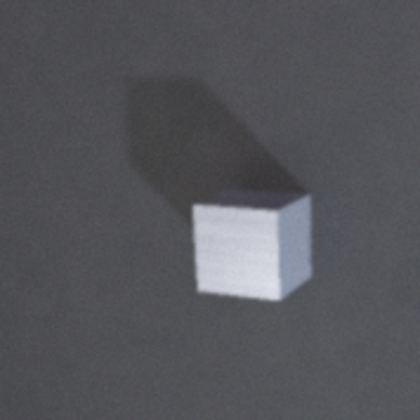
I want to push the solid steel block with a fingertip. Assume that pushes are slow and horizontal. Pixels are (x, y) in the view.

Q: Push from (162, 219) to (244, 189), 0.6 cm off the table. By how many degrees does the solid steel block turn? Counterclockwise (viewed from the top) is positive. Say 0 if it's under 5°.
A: -32
